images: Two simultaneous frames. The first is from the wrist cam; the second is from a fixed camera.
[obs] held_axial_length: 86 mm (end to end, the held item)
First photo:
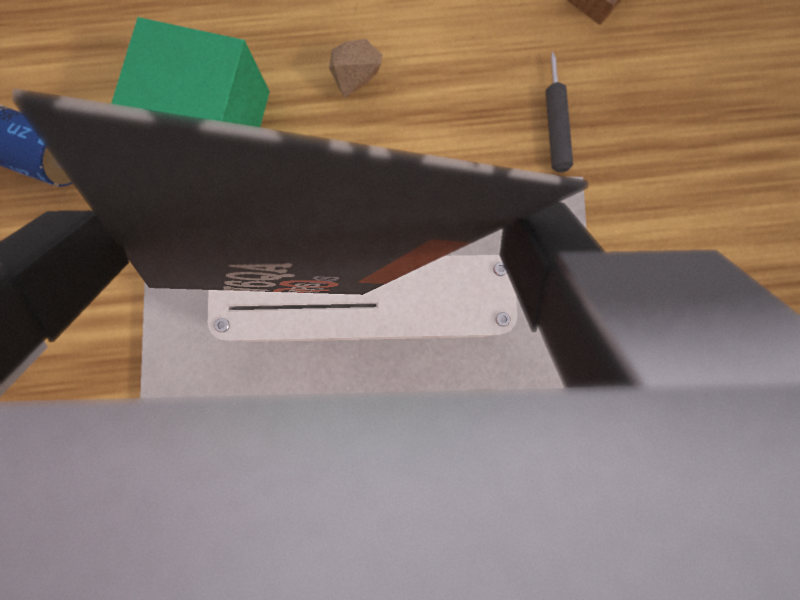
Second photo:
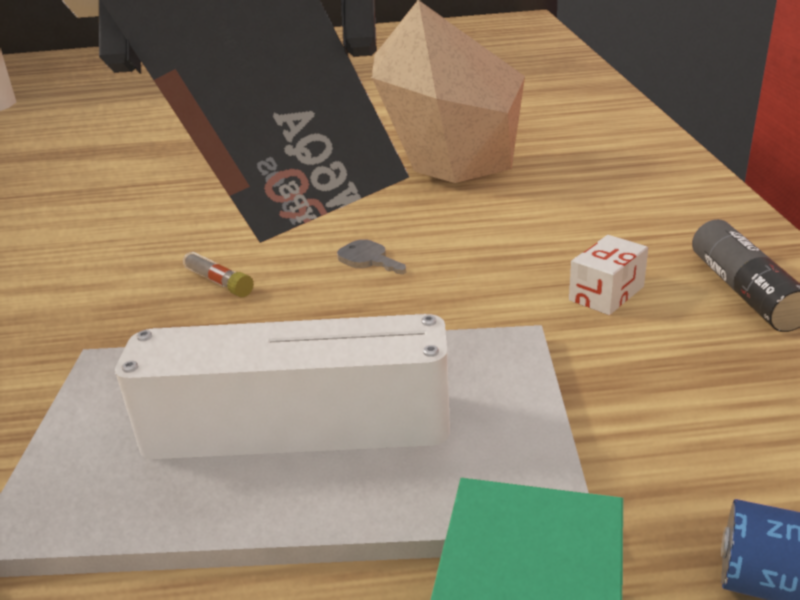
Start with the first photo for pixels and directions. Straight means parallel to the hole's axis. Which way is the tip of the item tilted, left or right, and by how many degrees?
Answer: Left, 22 degrees
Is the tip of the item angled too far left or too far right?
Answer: Too far left
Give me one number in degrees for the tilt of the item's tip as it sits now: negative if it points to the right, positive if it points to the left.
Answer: +22°
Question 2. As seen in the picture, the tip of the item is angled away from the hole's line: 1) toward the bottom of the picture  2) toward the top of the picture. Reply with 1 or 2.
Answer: 1
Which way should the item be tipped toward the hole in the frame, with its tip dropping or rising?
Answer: rising
